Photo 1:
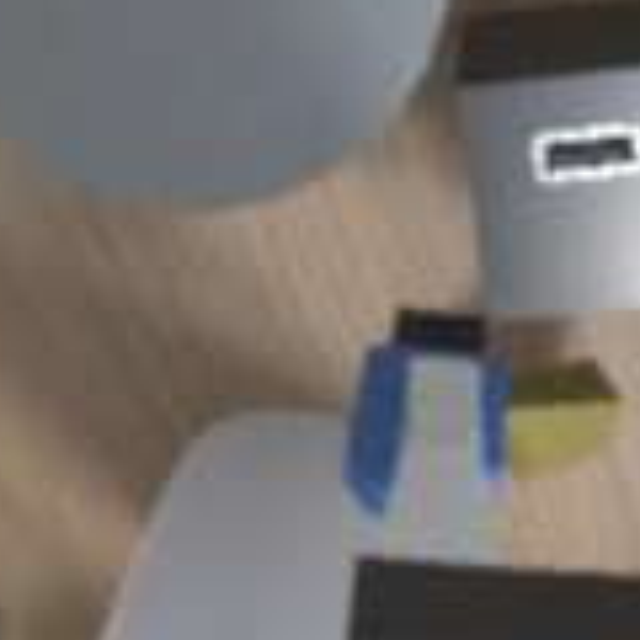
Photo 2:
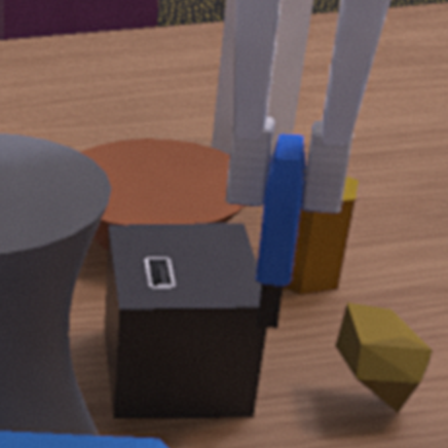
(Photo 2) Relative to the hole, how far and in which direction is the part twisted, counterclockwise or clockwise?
It's twisted 14° clockwise.
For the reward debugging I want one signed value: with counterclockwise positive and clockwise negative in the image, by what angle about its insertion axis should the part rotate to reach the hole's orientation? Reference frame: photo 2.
14°
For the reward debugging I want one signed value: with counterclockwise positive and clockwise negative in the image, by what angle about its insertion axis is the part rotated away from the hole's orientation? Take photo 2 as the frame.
-14°
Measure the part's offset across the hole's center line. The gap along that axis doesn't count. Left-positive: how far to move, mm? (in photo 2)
25.1 mm
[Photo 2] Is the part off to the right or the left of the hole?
It's off to the right.
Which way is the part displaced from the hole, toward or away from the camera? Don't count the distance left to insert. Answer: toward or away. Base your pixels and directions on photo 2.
toward
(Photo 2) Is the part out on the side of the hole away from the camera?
No
